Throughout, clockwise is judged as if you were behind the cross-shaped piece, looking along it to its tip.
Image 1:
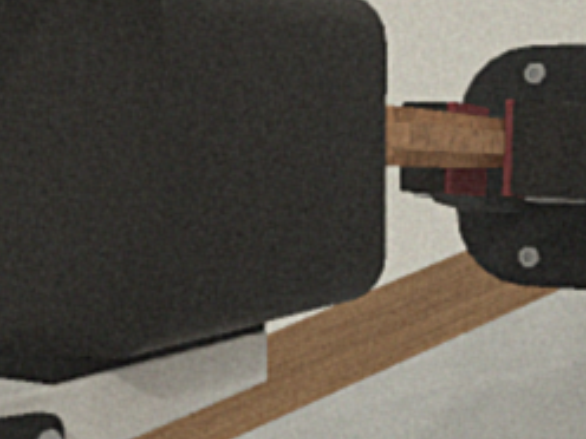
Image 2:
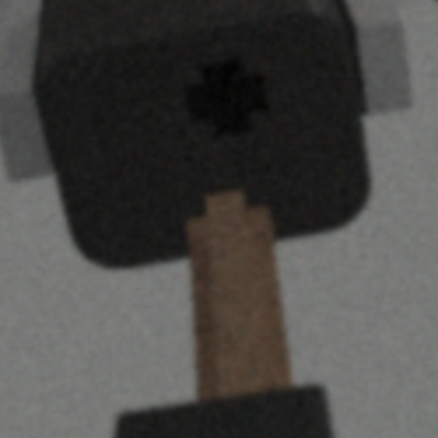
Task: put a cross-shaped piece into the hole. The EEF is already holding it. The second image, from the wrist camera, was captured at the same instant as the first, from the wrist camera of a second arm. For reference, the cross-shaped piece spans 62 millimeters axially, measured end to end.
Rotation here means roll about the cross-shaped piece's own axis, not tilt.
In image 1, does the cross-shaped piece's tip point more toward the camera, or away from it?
toward

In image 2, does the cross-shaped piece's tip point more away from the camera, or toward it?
away
